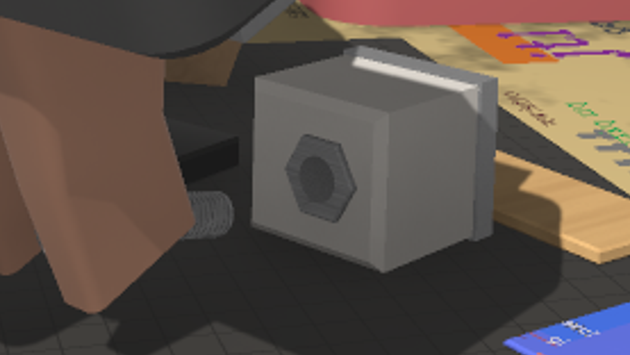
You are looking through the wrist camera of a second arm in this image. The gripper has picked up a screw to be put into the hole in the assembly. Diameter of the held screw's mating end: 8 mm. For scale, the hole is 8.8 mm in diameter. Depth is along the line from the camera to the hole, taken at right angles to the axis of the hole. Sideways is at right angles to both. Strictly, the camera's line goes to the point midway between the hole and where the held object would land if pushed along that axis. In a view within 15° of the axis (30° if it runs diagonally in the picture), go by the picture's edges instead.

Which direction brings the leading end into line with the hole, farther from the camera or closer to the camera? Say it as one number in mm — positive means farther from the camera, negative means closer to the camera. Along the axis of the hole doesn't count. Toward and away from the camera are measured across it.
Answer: -0.1

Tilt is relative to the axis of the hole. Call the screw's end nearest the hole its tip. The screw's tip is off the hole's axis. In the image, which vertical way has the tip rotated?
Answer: Down

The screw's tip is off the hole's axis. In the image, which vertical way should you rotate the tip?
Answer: Up

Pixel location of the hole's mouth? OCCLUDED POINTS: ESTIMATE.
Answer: (316, 179)

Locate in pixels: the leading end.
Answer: (218, 213)

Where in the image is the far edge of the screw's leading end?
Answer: (204, 218)

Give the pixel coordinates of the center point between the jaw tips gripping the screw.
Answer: (87, 241)

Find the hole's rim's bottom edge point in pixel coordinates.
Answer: (324, 202)

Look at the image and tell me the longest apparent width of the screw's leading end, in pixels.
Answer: 45

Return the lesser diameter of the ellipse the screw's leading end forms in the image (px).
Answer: 30

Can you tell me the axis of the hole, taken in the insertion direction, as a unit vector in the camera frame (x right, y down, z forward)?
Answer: [0.66, -0.06, 0.75]

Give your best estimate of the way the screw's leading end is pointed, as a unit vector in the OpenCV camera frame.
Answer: [0.66, 0.13, 0.73]

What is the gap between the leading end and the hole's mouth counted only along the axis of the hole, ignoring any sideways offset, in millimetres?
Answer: 25.7

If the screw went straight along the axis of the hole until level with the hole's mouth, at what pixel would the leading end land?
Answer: (316, 181)

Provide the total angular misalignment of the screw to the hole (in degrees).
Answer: 11
